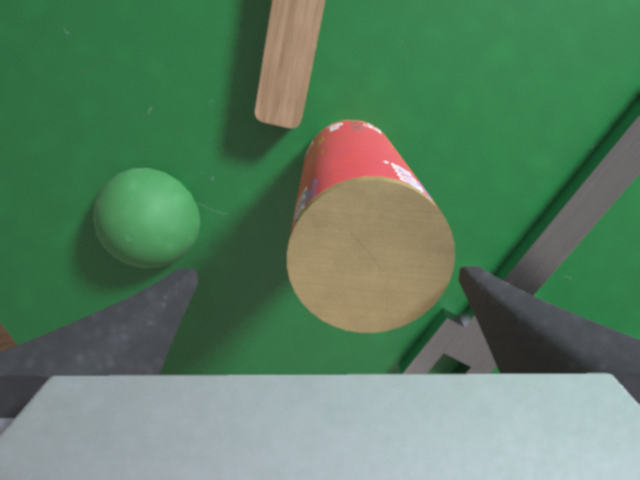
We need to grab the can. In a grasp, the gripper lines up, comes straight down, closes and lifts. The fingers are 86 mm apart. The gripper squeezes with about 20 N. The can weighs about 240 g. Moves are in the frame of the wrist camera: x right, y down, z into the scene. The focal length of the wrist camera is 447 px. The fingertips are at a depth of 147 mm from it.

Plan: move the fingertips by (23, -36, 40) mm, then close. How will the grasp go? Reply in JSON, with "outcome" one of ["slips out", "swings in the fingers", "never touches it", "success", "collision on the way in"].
{"outcome": "success"}

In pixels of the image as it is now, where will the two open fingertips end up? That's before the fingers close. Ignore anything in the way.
(279, 183) and (484, 181)

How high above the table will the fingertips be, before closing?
80 mm
